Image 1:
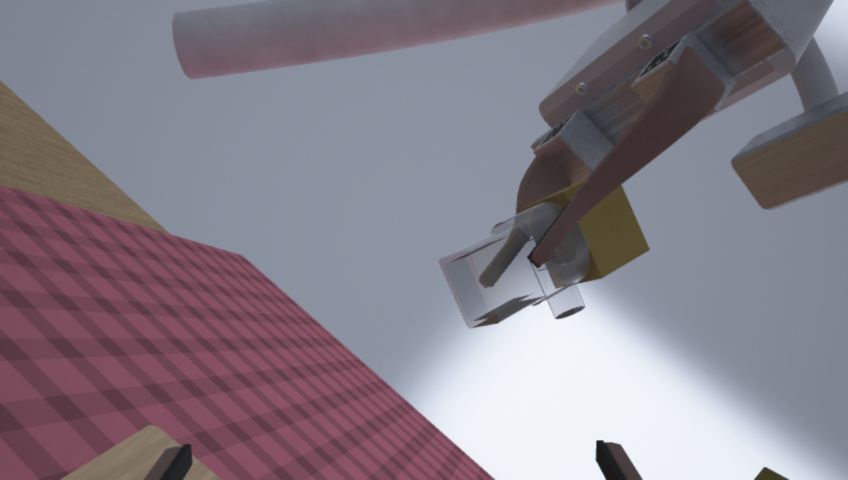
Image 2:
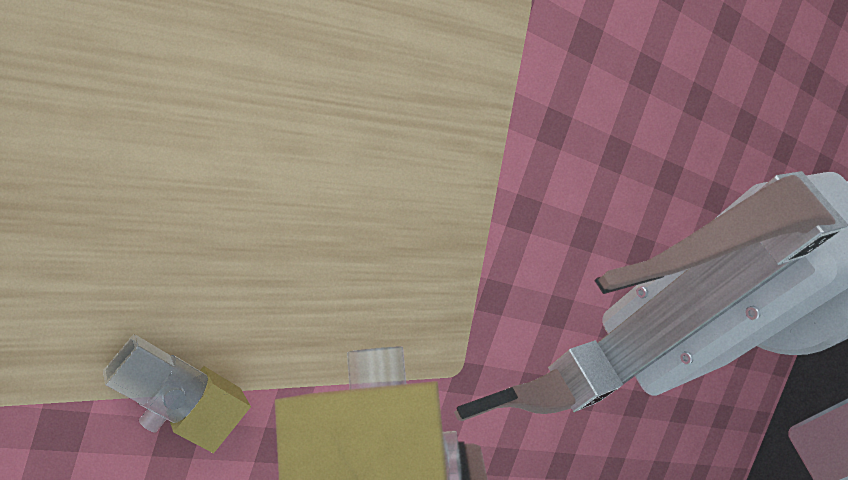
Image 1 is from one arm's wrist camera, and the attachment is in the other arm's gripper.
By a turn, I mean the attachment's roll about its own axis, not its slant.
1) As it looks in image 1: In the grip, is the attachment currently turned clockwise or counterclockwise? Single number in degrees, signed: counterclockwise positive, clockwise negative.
-5
